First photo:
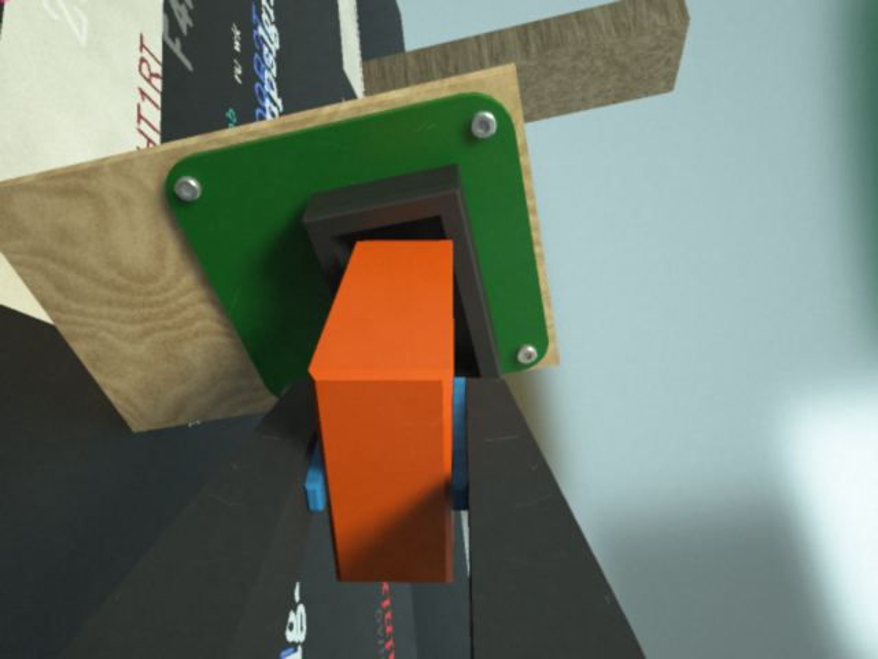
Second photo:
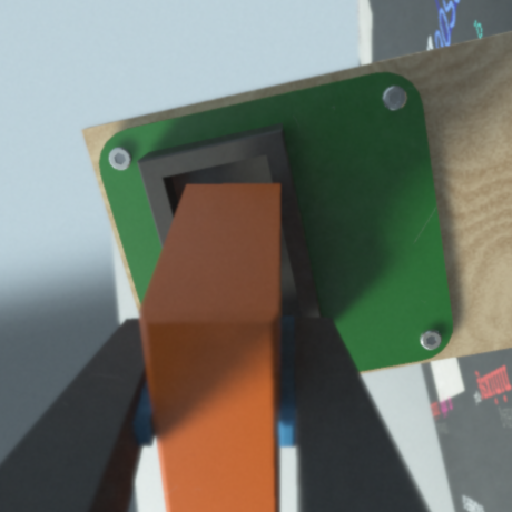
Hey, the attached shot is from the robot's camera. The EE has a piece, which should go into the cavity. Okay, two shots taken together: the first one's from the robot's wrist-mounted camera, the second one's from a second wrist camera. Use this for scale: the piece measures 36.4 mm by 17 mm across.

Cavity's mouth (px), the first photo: [412, 314]
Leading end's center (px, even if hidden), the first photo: [409, 328]
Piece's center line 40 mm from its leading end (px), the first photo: [390, 466]
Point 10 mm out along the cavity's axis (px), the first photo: [409, 345]
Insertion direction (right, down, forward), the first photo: [0.02, -0.61, 0.79]
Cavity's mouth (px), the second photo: [237, 262]
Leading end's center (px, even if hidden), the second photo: [237, 270]
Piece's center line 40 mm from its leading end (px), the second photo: [219, 406]
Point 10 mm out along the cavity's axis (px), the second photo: [233, 279]
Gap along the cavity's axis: 5 mm
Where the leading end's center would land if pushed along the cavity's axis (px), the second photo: [239, 262]
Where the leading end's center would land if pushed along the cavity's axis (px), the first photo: [410, 314]

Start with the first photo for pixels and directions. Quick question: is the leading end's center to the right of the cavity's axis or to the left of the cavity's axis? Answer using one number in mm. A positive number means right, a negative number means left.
0

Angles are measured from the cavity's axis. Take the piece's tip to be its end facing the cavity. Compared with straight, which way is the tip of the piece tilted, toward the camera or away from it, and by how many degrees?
Away from the camera, 9.1°

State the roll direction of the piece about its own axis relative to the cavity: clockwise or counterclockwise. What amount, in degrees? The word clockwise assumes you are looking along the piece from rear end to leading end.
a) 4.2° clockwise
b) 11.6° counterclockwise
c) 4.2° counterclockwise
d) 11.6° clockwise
d

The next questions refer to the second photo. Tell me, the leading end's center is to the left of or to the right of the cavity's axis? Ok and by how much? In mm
0 mm
